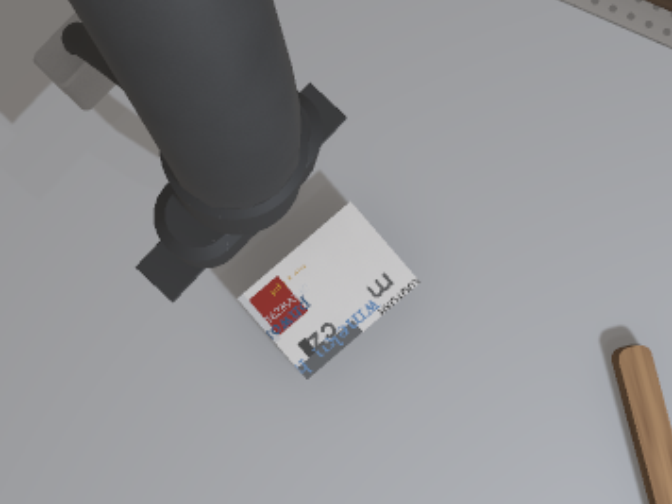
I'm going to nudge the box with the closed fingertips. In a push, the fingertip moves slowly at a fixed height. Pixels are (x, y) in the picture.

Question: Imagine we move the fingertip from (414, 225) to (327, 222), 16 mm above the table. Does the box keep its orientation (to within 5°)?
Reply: No.
